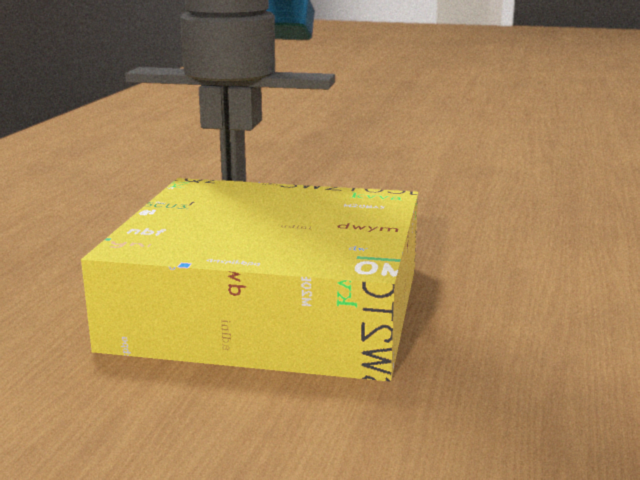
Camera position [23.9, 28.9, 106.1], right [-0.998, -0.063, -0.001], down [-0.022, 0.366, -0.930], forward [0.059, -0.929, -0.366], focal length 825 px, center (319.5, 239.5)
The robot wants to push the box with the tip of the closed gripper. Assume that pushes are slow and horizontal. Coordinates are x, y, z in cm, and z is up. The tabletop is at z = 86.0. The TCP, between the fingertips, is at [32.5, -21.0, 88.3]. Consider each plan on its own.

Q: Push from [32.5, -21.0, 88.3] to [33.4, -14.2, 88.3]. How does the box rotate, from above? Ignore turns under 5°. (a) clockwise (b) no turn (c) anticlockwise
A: c

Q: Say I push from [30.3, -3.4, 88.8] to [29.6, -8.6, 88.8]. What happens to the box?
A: It slides along with almost no turn.

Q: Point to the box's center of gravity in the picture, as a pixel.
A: [269, 265]
